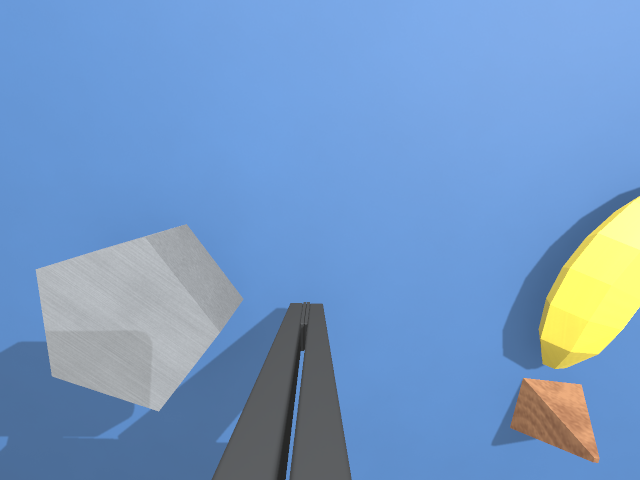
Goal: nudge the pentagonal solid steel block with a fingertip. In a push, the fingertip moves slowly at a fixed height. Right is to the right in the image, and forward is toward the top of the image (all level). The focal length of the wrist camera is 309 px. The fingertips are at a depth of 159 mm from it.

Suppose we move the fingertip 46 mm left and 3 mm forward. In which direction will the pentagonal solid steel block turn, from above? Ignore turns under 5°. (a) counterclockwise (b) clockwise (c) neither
c
